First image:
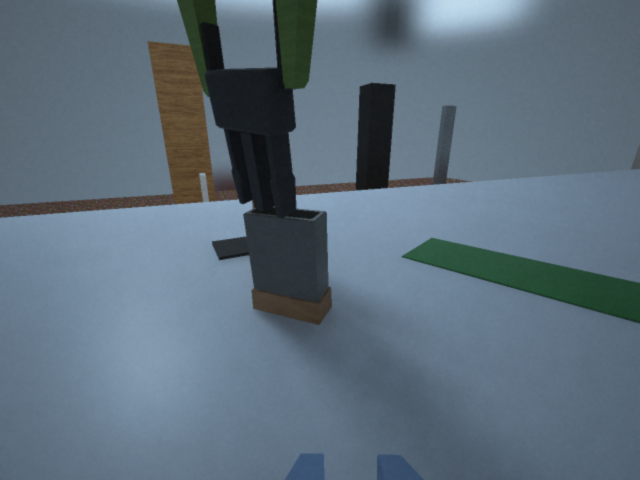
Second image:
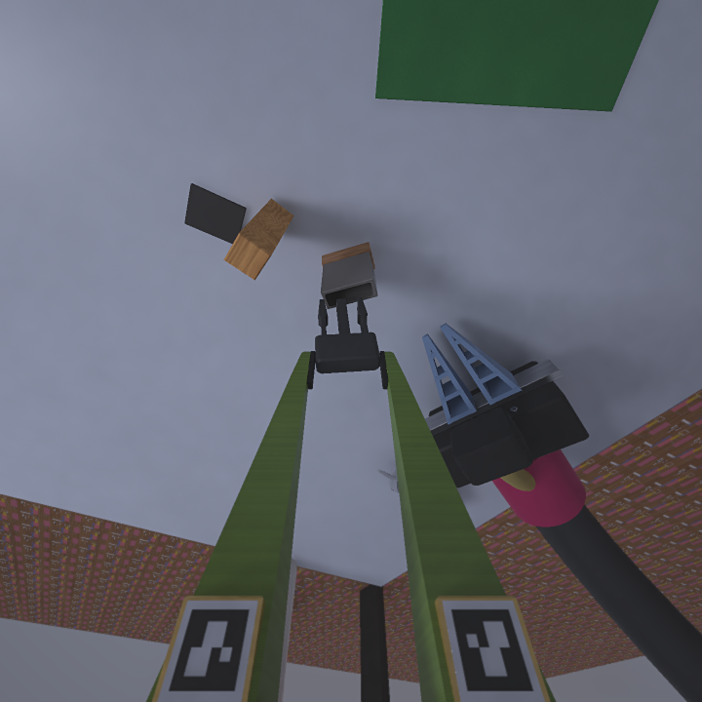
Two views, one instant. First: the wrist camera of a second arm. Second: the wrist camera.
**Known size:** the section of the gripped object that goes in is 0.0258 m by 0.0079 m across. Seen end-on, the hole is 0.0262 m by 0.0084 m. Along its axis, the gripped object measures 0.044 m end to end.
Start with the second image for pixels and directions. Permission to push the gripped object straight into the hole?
Not yet. Tilt the gripped object's back end 5° left and 7° closer to the camera, pivoting on its tip. Roll it 17° counterclockwise, as seen from its back end. Move the gripped object 0.0047 m right and 0.0042 m closer to the camera. Then guide it straight in.
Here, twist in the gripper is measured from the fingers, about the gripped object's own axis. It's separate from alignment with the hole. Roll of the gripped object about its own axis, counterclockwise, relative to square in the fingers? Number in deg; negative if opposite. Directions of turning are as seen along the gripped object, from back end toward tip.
0
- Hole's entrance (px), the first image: (284, 212)
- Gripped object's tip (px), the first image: (267, 206)
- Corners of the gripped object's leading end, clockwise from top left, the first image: (239, 202), (254, 195), (297, 210), (281, 218)
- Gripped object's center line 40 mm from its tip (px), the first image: (247, 85)
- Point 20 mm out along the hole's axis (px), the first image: (279, 157)
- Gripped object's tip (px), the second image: (340, 304)
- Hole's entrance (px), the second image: (349, 294)
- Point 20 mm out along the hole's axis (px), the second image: (350, 315)
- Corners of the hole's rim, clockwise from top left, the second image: (324, 294), (370, 282), (374, 295), (329, 306)
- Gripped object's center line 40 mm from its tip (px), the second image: (347, 359)
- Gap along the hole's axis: 0.0026 m
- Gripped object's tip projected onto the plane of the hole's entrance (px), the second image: (340, 301)
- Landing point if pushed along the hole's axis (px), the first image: (267, 213)
